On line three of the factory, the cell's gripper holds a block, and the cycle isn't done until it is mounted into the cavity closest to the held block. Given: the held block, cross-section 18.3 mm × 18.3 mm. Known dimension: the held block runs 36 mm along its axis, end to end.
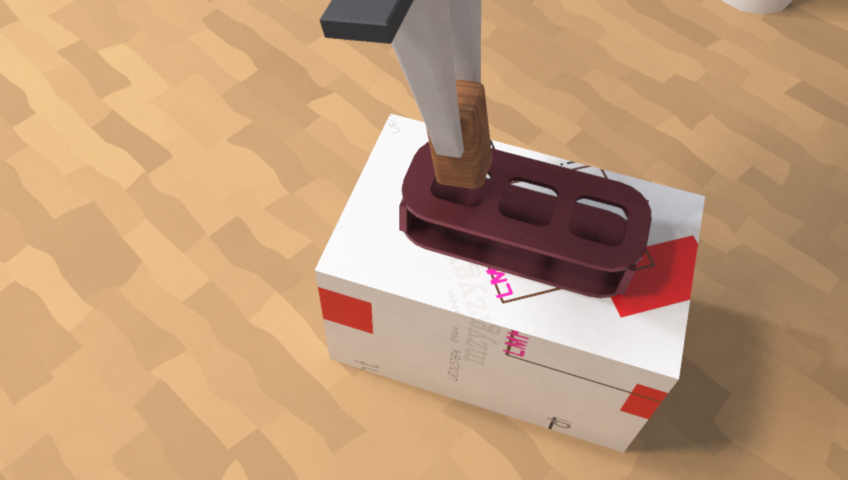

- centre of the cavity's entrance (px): [461, 182]
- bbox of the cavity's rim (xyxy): [427, 156, 493, 210]
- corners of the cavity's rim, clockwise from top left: [443, 156], [493, 169], [479, 210], [427, 195]
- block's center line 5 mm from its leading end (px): [463, 160]
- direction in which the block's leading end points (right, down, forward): [0.15, 0.60, 0.78]
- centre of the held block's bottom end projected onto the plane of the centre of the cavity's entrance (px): [463, 177]

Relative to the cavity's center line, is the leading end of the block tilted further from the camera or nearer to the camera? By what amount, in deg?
nearer, 2°

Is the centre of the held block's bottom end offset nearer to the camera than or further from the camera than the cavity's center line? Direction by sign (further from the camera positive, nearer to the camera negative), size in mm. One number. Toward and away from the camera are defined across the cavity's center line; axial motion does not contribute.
2.4

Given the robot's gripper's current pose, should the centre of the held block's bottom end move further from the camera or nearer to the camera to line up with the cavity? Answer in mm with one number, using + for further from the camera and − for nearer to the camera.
-2.4

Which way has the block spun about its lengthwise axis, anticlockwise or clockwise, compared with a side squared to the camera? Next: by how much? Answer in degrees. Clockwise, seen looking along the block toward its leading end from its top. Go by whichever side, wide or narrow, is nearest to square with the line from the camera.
clockwise, 23°

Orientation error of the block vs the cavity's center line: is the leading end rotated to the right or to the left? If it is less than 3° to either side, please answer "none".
right
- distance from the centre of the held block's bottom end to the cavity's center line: 2.6 mm
